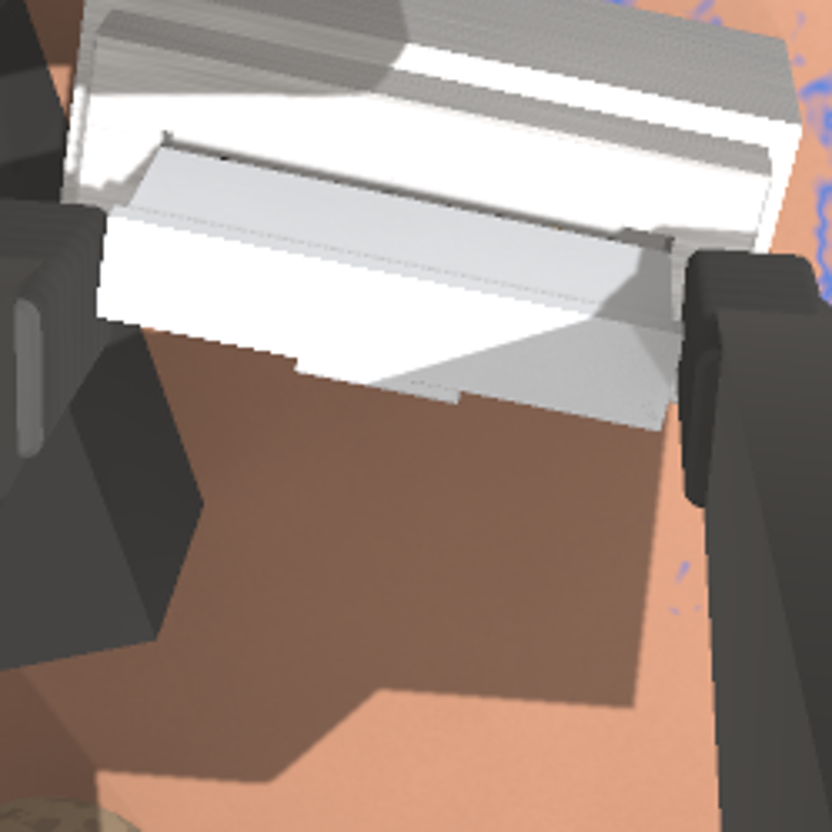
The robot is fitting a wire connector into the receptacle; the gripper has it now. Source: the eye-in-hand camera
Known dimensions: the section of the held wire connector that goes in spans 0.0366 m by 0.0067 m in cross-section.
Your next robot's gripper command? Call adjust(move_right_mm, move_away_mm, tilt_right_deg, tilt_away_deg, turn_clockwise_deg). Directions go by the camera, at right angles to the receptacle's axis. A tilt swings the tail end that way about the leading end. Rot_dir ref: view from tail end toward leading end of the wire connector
adjust(0.0, 0.0, 0, 0, 0)
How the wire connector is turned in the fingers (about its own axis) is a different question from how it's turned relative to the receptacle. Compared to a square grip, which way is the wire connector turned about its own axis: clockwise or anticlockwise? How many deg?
8.3 degrees clockwise
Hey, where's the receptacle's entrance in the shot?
[410, 230]
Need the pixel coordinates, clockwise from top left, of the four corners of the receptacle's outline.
[162, 130], [675, 236], [651, 328], [149, 224]
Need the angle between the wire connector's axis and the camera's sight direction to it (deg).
22.9
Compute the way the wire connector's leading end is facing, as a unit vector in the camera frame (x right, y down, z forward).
[0.06, -0.45, 0.89]
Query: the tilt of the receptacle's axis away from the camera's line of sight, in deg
22.4
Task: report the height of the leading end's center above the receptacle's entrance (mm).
2.2
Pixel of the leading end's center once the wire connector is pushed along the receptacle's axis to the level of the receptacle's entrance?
[411, 230]
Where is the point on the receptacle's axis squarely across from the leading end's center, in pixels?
[408, 242]
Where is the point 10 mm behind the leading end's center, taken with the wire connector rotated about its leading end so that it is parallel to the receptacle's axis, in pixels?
[395, 297]
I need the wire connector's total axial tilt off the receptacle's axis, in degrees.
0.2
